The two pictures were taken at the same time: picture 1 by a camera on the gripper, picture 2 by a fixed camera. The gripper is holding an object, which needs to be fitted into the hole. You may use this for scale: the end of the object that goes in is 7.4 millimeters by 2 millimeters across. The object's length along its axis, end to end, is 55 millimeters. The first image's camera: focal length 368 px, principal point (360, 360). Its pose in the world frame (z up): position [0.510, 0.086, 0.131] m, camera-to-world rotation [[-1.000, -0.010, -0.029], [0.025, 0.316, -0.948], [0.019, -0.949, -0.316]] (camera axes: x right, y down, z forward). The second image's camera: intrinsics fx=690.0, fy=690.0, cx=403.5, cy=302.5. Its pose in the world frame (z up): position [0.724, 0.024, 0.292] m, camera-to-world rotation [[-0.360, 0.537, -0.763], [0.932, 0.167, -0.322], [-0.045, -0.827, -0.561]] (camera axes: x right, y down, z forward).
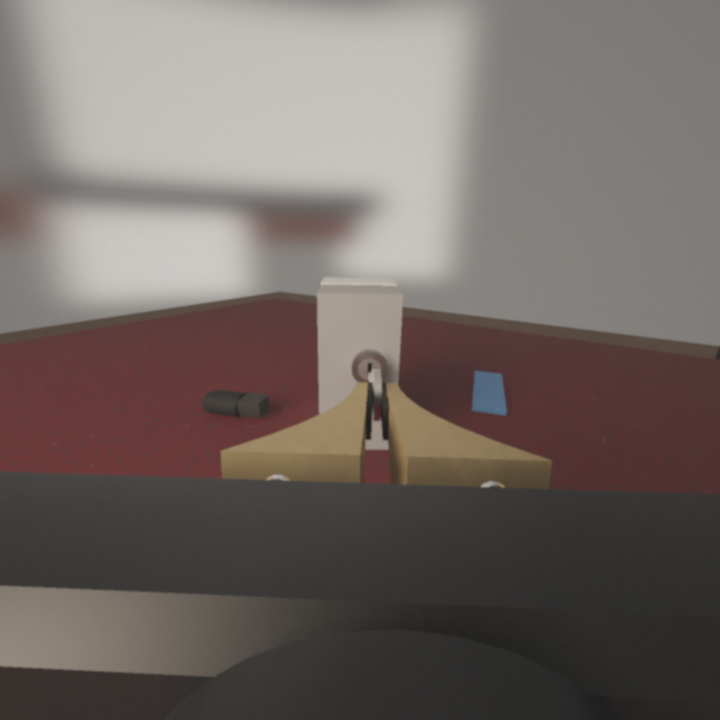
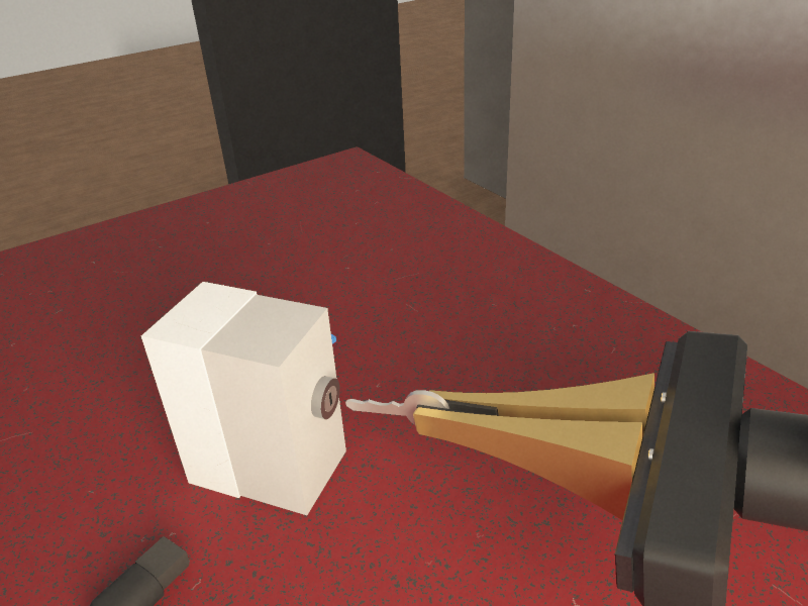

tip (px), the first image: (370, 375)
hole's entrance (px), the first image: (369, 369)
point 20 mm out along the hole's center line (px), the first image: (371, 382)
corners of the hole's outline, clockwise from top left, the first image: (367, 363), (371, 363), (371, 375), (367, 375)
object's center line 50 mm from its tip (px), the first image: (377, 398)
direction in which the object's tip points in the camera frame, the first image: [-0.03, -0.15, 0.99]
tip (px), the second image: (346, 402)
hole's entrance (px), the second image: (330, 398)
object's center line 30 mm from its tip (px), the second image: (401, 408)
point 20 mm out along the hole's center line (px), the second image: (366, 407)
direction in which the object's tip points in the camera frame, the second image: [-0.91, -0.03, 0.41]
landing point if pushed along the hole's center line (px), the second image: (330, 399)
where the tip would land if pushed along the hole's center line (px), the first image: (369, 369)
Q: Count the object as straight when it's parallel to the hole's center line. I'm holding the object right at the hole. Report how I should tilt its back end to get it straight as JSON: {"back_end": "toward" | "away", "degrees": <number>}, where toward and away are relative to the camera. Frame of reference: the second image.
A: {"back_end": "away", "degrees": 7}
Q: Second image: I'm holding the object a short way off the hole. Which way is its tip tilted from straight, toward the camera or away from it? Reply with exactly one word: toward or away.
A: away
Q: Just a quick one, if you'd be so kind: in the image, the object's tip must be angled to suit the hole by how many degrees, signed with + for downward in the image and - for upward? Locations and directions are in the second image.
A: -7°
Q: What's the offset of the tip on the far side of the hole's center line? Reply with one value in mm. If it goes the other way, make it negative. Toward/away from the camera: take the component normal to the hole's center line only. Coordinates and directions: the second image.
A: 0.1
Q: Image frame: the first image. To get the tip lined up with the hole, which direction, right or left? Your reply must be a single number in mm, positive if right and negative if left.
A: 0.0
